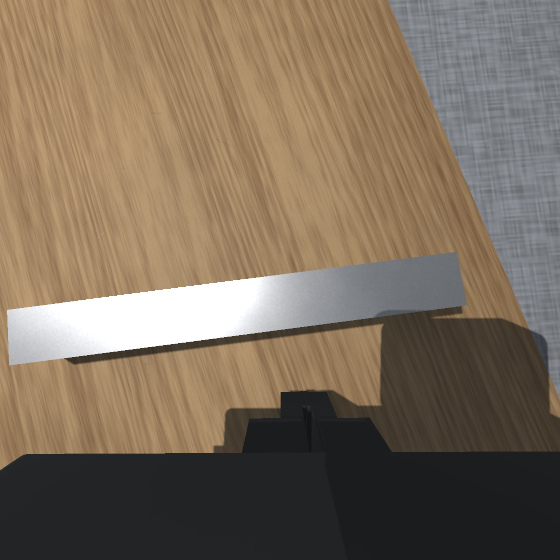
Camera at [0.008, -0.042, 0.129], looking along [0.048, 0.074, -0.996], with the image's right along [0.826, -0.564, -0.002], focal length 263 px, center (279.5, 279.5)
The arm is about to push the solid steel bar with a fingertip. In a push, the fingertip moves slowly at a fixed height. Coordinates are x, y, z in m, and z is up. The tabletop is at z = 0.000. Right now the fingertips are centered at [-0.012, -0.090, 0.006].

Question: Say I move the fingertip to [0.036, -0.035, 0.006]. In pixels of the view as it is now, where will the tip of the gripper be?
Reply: [321, 257]

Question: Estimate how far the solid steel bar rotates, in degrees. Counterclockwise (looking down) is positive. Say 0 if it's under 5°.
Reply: 24

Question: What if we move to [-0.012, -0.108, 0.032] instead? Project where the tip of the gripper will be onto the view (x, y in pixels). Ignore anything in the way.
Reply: [341, 496]
